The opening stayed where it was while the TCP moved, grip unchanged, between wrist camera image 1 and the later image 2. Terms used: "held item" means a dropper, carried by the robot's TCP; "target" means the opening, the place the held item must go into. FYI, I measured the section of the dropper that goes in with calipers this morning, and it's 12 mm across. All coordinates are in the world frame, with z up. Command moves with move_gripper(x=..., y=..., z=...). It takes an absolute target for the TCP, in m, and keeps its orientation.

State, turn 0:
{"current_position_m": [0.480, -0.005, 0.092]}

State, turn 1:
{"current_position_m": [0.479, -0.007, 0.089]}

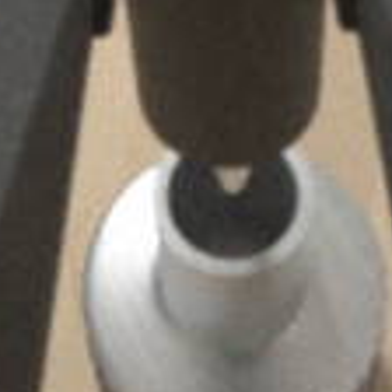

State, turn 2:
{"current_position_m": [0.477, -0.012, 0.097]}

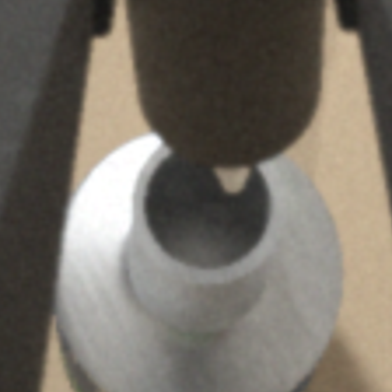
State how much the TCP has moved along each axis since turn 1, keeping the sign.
[-0.002, -0.005, 0.008]
